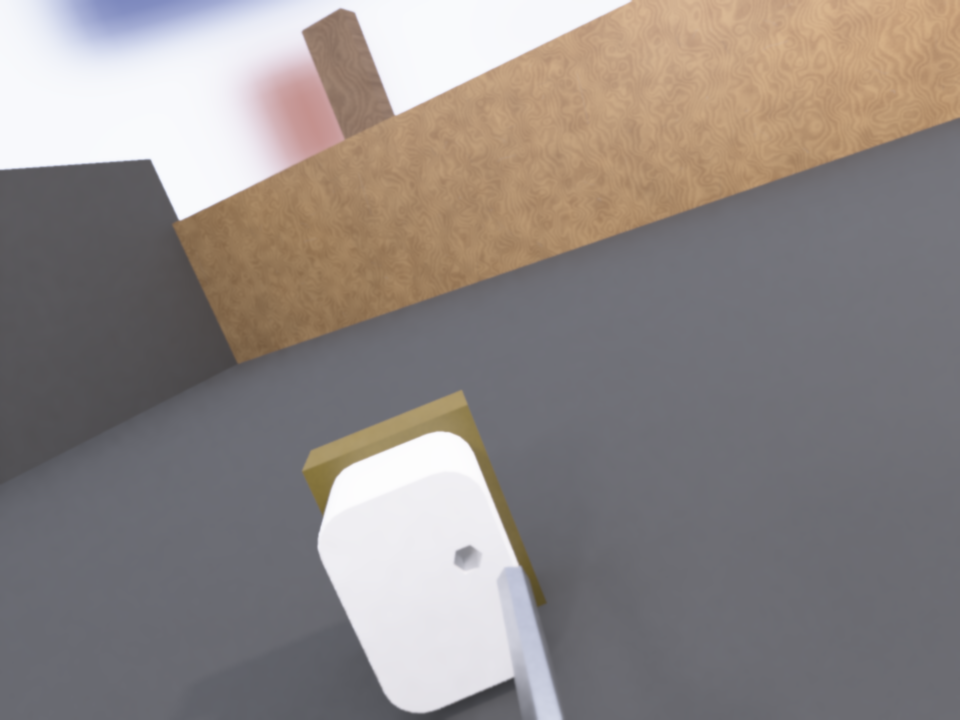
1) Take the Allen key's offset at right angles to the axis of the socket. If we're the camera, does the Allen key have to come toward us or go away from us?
away from us
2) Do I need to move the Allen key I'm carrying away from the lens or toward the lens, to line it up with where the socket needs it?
I need to move it away from the lens.
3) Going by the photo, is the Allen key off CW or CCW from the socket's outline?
It's off 21° CW.
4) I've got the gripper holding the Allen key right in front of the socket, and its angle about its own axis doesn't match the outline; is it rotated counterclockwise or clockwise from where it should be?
It's rotated 21° clockwise from where it should be.
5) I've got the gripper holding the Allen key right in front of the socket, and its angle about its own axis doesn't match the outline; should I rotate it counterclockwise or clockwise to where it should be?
Rotate it 21° counterclockwise.
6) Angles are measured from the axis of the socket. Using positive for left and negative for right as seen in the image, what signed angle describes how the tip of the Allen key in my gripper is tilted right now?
-3°
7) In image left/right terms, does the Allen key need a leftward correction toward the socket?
Yes
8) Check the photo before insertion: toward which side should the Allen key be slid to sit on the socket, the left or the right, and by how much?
The left, 7 mm
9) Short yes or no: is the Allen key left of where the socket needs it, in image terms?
No
